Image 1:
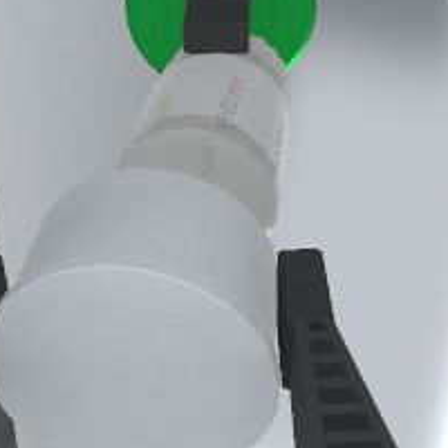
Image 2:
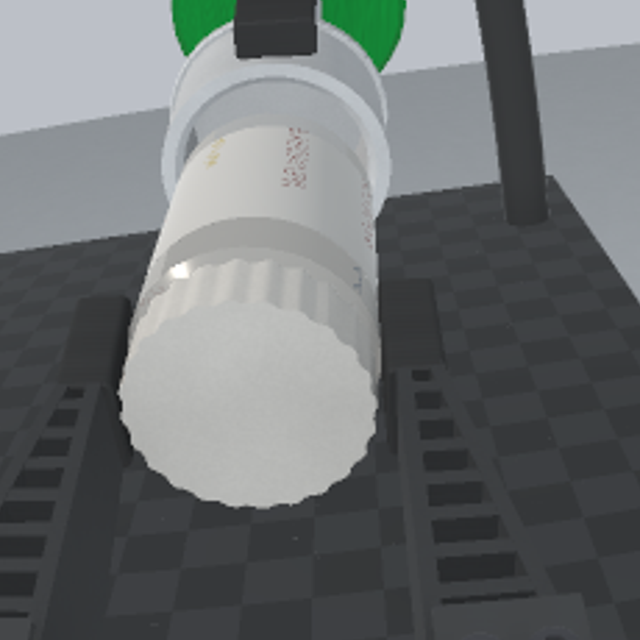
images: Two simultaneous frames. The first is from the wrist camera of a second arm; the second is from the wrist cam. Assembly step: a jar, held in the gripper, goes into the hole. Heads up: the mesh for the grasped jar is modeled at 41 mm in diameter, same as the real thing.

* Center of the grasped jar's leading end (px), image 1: (190, 208)
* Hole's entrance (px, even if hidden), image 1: (154, 273)
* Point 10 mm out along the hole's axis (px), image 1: (161, 246)
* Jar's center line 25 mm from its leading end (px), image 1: (206, 158)
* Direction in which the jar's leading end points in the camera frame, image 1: [-0.13, 0.55, -0.83]
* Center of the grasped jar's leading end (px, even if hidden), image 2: (274, 201)
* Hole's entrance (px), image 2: (275, 171)
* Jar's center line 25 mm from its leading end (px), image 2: (267, 258)
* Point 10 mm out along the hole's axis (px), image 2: (274, 191)
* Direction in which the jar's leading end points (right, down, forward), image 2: [-0.01, -0.48, 0.88]
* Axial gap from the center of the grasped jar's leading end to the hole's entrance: 24.6 mm
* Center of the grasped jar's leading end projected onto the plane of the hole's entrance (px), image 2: (277, 151)
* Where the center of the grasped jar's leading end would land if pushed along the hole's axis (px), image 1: (177, 272)
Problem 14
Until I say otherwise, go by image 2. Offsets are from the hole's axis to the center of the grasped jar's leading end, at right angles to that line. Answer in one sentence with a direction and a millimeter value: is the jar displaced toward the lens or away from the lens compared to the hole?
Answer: It is displaced 5.0 mm toward the lens.
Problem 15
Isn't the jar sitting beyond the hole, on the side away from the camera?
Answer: No
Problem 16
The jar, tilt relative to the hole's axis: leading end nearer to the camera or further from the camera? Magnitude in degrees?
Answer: 2 deg further
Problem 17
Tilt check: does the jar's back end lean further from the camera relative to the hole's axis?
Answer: No
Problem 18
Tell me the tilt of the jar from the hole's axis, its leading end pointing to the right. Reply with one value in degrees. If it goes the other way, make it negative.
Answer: 2
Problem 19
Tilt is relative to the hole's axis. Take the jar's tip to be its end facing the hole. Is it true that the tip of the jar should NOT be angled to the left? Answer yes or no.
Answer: no
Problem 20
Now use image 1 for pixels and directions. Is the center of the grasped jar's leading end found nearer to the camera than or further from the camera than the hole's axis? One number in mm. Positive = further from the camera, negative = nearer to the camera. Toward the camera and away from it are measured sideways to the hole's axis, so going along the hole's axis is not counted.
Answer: -1.8
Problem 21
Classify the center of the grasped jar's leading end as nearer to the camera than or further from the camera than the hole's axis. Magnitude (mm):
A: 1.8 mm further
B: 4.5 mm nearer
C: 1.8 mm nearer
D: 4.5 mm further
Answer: C
